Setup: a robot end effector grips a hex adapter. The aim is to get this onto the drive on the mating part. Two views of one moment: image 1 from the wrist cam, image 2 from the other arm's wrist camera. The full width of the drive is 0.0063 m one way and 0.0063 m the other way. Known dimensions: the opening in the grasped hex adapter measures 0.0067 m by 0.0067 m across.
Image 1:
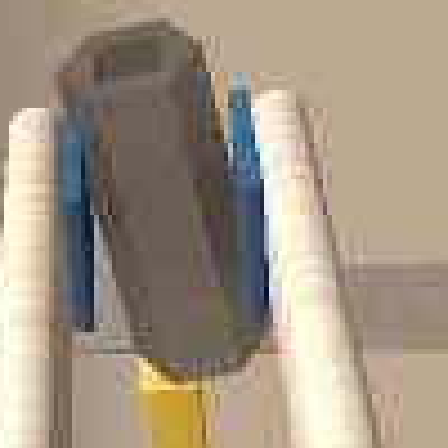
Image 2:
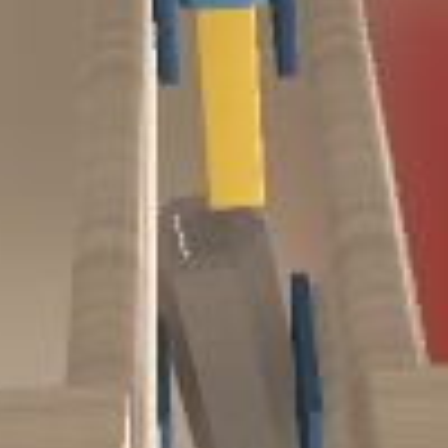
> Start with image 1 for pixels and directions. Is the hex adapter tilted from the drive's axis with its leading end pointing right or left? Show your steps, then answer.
Leading end at [204, 341]
30 mm back along its center line: [140, 109]
If it were straight, that would be at [176, 96]
The difference has a component of 36.7 px left
At about 10.1 px/mm, that's 36.7 / 10.1 = 3.6 mm
Its back end leans asin(3.6 / 30) = 7° that way, so its leading end points right
=> Right
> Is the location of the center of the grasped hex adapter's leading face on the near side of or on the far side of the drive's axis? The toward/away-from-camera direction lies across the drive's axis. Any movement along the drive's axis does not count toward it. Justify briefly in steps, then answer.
Image 1: leading end at [204, 341], drive at [168, 364]
Image 2: leading end at [201, 232], drive at [235, 191]
Let g be the gap along the axis, d the offset away from image 1's camera, and s the offset to the right in image 1
s ≈ 4.1 mm
In image 1 it looks 1.9 mm out along the axis: 0.8 g + 0.6 d - 0.01 s = 1.9
In image 2 it looks 4.4 mm out along the axis: 0.68 g - 0.73 d = 4.4
Solving: g = 4.1 mm, d = -2.2 mm
=> Near side
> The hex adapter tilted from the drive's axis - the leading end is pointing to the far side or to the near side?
Far side
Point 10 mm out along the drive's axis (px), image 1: [159, 288]
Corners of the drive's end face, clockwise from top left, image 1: [143, 352], [191, 347], [194, 376], [145, 381]
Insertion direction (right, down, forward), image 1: [0.13, 0.89, 0.44]
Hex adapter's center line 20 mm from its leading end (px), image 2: [231, 351]
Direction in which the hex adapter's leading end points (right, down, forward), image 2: [-0.19, -0.84, -0.51]
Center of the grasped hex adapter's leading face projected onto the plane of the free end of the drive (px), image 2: [199, 207]
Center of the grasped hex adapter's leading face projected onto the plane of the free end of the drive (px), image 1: [207, 372]
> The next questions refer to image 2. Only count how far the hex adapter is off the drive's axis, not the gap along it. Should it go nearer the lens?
No
